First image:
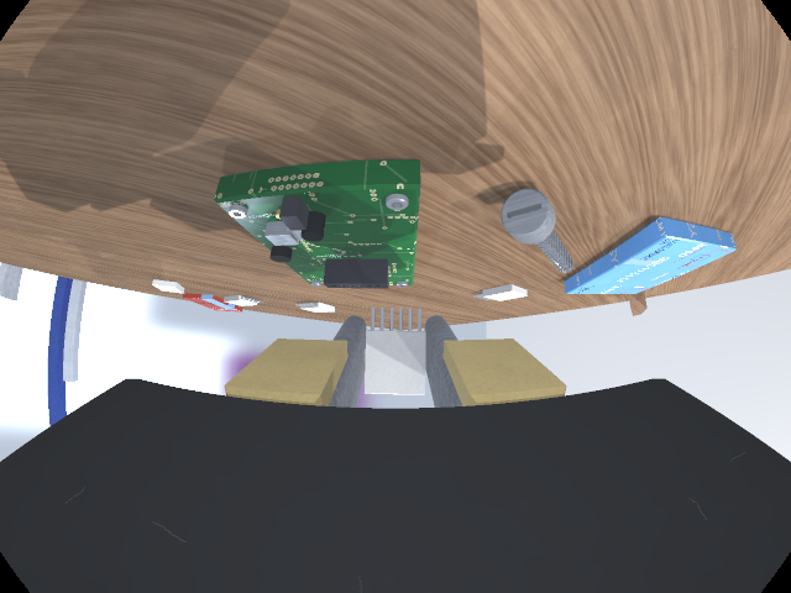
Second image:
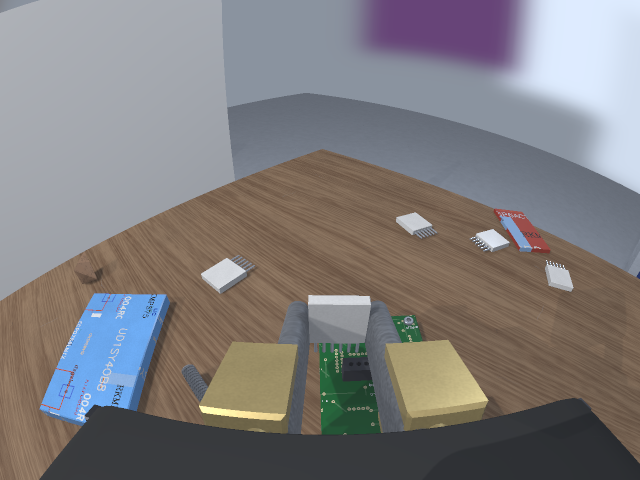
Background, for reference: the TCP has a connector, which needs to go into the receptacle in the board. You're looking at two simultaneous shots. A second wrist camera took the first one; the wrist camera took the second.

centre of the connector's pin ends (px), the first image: [396, 308]
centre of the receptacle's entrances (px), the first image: [356, 285]
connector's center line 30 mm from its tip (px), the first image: [394, 387]
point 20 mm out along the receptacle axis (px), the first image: [353, 338]
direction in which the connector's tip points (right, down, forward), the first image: [0.02, -0.98, 0.22]
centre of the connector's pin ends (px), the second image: [336, 351]
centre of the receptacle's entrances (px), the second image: [370, 363]
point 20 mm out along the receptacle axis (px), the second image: [376, 336]
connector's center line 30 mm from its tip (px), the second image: [339, 304]
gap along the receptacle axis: 8 mm
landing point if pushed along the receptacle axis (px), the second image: [335, 361]
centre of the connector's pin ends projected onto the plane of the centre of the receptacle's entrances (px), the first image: [396, 287]

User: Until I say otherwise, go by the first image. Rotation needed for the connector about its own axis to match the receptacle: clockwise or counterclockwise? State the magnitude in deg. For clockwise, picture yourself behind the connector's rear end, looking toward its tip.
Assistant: counterclockwise, 2°

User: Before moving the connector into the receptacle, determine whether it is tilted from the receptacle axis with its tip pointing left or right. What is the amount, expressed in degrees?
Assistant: 0°

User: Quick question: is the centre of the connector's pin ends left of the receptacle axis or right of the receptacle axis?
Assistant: right

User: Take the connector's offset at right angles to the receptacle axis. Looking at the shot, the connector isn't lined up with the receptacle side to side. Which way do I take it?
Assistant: Left

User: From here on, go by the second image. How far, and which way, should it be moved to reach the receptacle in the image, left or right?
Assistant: 16 mm right
